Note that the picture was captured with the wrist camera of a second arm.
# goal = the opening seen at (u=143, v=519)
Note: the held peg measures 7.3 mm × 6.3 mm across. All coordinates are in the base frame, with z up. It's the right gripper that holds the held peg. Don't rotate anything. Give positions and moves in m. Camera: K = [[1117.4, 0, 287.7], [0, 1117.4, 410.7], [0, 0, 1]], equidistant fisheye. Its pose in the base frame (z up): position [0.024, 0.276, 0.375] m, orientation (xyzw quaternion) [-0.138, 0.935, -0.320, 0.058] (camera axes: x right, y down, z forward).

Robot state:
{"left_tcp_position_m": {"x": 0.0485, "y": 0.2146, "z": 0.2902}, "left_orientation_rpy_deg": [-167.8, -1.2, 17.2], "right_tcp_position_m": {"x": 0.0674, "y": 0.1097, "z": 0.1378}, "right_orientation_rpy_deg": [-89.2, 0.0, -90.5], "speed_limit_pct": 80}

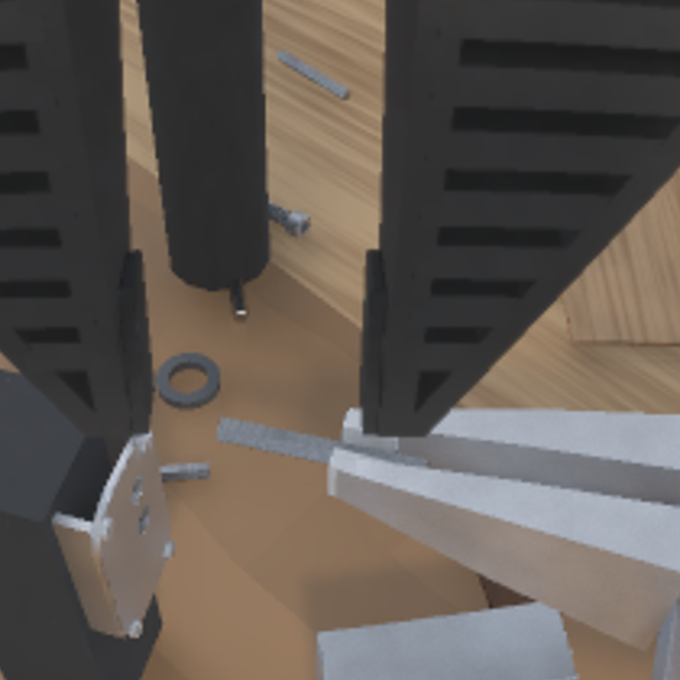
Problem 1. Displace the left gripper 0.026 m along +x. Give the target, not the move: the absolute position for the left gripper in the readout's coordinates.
{"x": 0.0745, "y": 0.2146, "z": 0.2902}
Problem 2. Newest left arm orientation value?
[-167.8, -1.2, 17.2]
